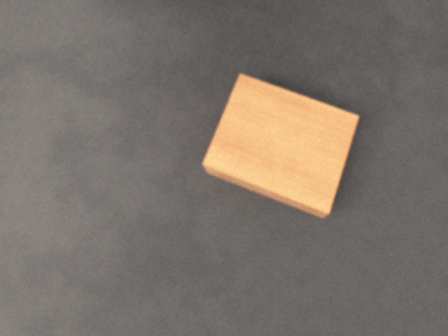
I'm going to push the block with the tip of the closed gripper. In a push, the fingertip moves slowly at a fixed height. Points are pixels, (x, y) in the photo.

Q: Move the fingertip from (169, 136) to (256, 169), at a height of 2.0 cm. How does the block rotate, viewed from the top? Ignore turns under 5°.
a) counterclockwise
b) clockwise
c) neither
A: a
